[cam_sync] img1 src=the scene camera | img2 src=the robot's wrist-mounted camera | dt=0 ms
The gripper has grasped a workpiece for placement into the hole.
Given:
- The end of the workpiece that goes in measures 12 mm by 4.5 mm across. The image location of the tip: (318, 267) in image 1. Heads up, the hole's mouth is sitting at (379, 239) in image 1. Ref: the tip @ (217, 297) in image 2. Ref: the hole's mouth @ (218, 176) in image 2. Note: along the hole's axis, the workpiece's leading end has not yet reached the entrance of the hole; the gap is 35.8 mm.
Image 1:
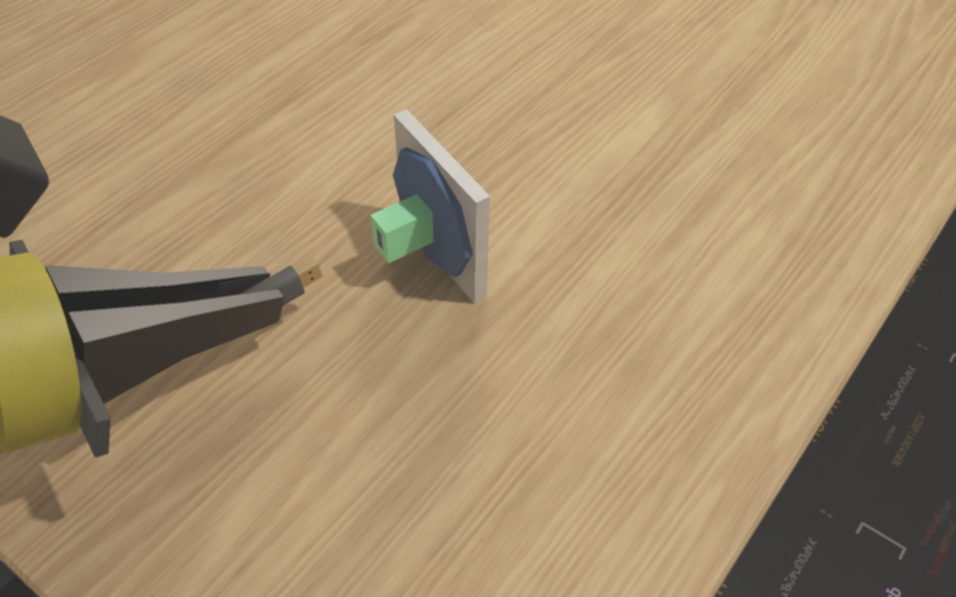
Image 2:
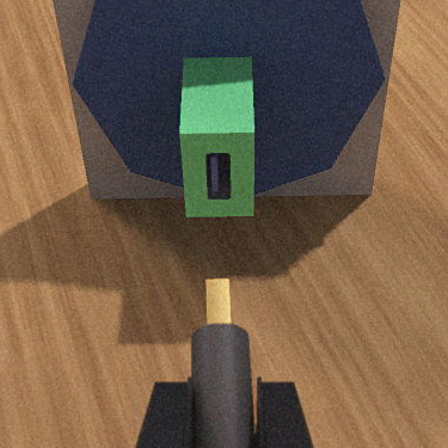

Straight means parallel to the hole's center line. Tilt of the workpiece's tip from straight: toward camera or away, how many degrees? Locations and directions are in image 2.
Toward, 6°
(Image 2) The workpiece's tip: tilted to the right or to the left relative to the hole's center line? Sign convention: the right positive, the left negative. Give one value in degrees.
-2
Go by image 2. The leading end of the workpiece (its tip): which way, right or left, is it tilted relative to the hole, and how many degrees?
Left, 2°
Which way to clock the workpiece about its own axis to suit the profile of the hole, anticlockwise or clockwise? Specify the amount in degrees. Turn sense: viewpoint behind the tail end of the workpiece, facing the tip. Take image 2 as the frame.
1° anticlockwise
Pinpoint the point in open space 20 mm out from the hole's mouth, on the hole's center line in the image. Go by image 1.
(346, 255)
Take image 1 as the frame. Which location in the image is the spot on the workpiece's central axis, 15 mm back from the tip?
(292, 282)
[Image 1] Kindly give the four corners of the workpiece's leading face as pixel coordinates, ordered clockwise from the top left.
(313, 257), (318, 262), (323, 277), (318, 271)
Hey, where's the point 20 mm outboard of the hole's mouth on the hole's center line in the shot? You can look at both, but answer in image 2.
(218, 241)
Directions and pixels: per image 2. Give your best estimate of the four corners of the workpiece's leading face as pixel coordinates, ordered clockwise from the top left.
(205, 278), (229, 277), (229, 315), (206, 316)
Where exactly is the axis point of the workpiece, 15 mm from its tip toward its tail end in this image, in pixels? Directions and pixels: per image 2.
(220, 364)
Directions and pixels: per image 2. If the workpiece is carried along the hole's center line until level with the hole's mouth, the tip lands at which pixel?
(218, 175)
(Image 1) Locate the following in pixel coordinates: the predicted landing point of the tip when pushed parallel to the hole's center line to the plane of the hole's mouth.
(379, 238)
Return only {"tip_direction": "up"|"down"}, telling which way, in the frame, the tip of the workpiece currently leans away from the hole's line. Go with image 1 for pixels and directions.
{"tip_direction": "up"}
